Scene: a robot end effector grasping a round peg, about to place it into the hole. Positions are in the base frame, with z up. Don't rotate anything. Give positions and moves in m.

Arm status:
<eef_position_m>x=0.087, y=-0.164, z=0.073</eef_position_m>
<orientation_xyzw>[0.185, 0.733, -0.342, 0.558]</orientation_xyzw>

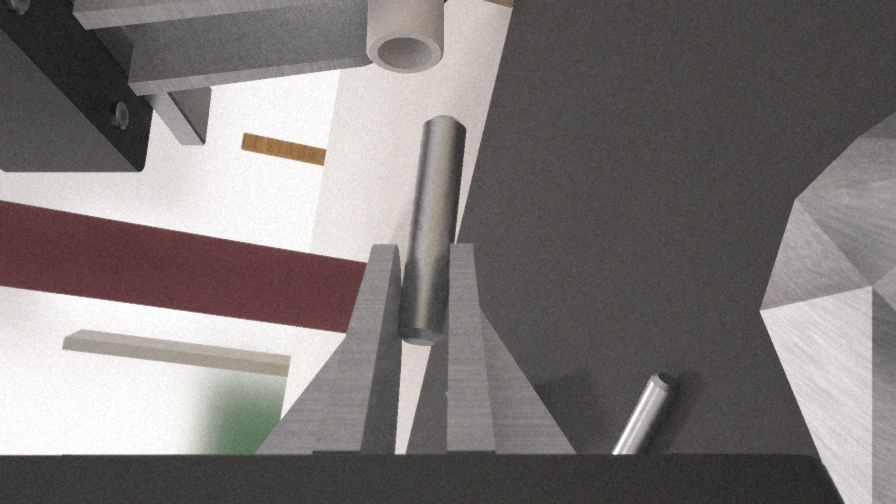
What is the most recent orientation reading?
[0.185, 0.733, -0.342, 0.558]

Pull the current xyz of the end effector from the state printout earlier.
x=0.087, y=-0.164, z=0.073
